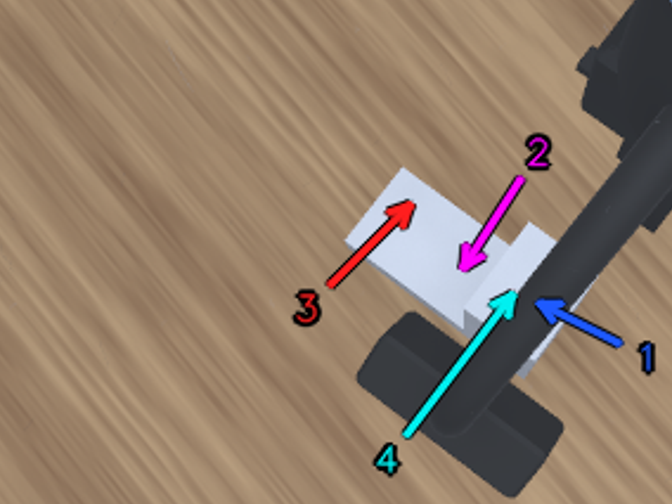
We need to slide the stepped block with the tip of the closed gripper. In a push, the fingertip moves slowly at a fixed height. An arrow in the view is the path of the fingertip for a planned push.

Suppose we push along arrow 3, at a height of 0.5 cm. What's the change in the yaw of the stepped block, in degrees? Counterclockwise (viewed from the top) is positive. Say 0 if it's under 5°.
-35
